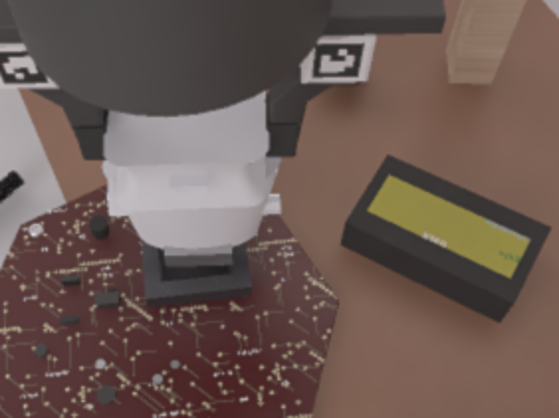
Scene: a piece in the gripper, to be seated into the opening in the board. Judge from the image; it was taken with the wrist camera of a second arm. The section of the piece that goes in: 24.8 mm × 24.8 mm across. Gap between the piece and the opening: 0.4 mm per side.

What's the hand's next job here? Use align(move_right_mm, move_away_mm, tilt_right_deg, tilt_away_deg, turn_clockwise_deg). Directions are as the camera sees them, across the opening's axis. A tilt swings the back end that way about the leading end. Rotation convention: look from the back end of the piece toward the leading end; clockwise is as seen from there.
align(-2.5, -0.1, 0, 0, -5)
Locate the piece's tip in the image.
[199, 238]
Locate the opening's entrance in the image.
[193, 246]
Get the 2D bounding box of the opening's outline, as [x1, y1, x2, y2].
[158, 214, 230, 279]
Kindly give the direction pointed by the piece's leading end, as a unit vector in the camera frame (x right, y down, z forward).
[0.05, 0.45, 0.89]
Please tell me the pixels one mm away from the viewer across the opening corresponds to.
2.2
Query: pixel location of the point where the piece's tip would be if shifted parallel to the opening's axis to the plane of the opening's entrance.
[199, 245]
